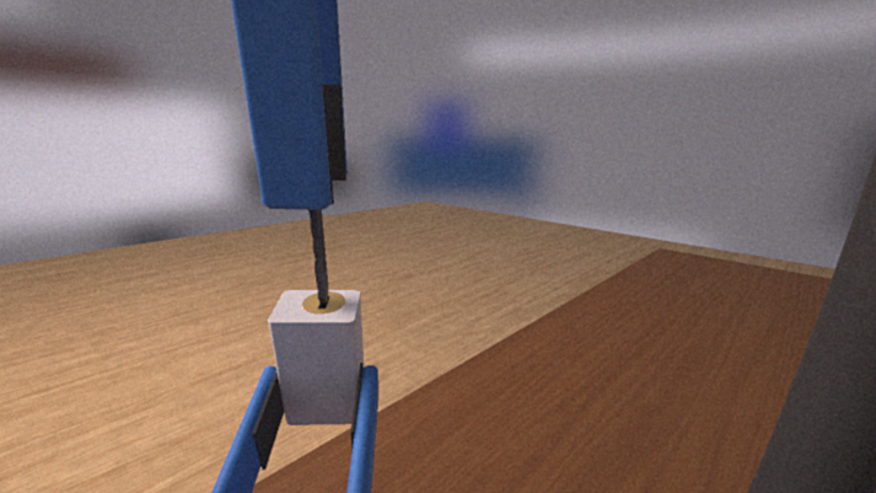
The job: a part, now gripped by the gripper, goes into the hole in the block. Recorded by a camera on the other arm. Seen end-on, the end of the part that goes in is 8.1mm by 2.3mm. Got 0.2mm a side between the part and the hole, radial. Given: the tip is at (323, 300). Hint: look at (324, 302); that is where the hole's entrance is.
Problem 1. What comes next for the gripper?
It's lined up and straight, so guide it straight in.

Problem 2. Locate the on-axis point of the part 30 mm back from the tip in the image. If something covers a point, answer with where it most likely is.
(315, 215)

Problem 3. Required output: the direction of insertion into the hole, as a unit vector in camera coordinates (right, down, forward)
[-0.03, 0.90, 0.44]

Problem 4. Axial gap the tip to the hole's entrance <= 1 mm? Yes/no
Yes

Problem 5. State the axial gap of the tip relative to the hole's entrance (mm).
1 mm

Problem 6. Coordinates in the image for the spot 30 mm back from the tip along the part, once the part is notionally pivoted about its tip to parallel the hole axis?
(315, 215)

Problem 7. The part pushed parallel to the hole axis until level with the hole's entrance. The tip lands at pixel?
(324, 302)
